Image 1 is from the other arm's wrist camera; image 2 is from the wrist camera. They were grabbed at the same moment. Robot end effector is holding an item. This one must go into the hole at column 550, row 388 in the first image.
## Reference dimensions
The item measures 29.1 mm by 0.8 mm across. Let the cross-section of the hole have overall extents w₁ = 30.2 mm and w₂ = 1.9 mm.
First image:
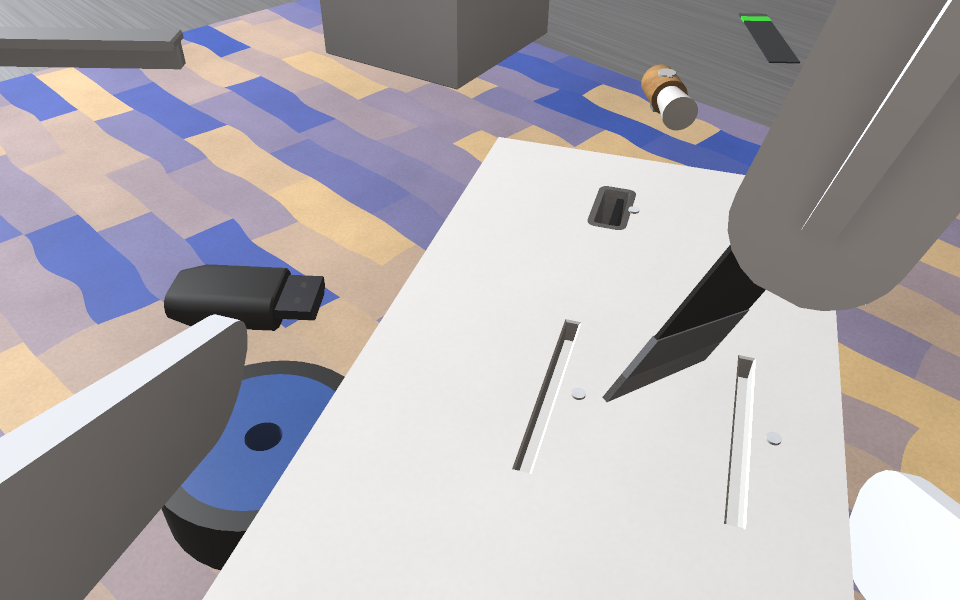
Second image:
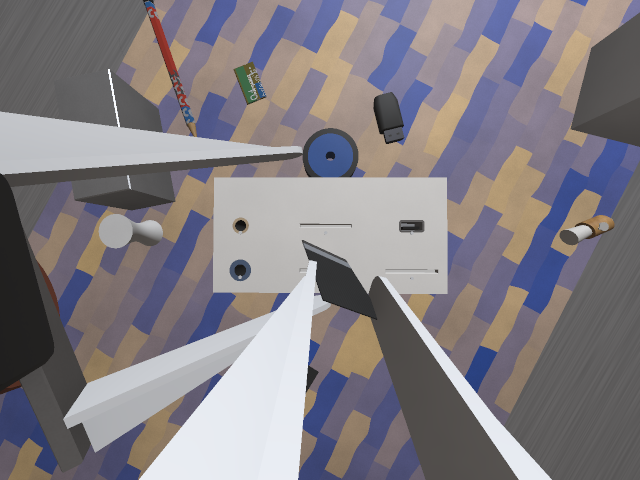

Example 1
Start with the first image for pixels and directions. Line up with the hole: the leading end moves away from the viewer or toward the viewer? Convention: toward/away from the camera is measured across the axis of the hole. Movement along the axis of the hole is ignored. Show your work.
Leading end at [659, 376], hole at [550, 388]
Gap along the axis ≈ 7.2 mm
Pushed straight in, it lands at [651, 414]
Its miss has a component of 8.6 px toward the viewer
Scale that way ≈ 5.2 px/mm
Offset = 8.6 / 5.2 = 1.7 mm
Final answer: Away
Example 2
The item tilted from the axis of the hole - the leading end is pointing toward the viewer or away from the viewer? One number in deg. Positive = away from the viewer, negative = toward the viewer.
-13
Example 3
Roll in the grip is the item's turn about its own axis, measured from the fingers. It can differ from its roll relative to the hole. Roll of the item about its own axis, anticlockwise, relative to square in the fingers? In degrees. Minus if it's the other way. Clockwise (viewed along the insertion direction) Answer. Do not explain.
-18
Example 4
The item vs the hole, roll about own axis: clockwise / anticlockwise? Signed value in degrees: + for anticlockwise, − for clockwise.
-29
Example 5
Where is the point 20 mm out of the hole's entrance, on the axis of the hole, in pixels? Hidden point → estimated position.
[560, 275]
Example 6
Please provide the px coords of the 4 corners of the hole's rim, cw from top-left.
[566, 320], [579, 323], [529, 471], [514, 468]
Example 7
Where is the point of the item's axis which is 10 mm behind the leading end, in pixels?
[706, 321]
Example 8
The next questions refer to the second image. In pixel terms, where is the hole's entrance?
[325, 225]
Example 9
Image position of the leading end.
[324, 250]
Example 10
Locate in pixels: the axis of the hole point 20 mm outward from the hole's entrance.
[326, 222]
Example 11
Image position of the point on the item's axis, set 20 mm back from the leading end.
[334, 269]
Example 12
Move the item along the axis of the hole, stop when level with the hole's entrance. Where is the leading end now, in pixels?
[324, 250]
